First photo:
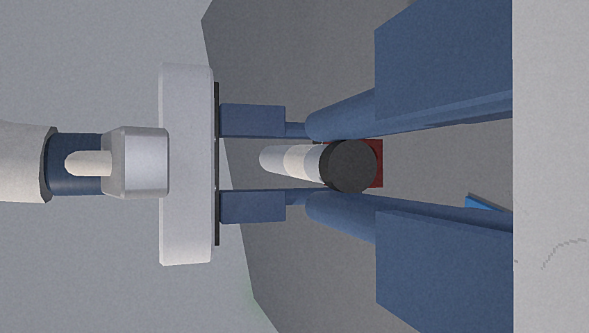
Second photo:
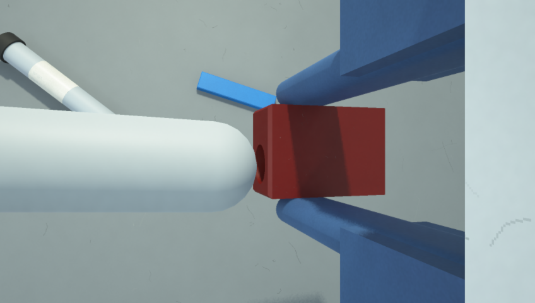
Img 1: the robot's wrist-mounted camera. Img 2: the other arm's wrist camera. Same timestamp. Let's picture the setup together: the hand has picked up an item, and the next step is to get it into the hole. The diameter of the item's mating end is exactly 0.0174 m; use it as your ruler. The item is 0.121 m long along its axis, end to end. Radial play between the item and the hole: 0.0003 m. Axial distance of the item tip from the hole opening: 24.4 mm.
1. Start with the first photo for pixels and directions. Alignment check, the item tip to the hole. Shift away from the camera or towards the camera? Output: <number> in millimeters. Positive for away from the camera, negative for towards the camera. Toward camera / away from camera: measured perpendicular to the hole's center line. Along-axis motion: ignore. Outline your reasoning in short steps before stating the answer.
The first photo: leading end at [269, 158], hole at [368, 156]
The second photo: leading end at [254, 168], hole at [259, 164]
Let g be the gap along the axis, d the offset away from the first photo's camera, and s the offset downward in the first photo
s ≈ -2.8 mm
In the first photo it looks -64.9 mm out along the axis: 0.49 g + 0.87 d + 0.01 s = -64.9
In the second photo it looks 1.1 mm out along the axis: 0.97 g + 0.25 d + 0.01 s = 1.1
Solving: g = 23.8 mm, d = -88.0 mm
=> +88.0
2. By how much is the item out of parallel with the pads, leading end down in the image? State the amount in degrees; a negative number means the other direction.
-3
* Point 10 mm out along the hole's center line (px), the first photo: [374, 155]
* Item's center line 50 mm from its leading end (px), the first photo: [293, 160]
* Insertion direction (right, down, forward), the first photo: [-0.33, 0.00, 0.95]
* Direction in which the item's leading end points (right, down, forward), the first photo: [-0.33, -0.05, 0.94]
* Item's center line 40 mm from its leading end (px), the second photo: [23, 159]
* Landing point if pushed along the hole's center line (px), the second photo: [363, 166]
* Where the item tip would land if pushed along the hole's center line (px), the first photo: [260, 159]
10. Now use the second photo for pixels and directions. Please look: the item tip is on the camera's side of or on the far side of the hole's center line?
Camera's side
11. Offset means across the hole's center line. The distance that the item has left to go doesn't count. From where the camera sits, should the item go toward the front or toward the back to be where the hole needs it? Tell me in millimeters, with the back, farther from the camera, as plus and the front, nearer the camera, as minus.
+88.6 mm
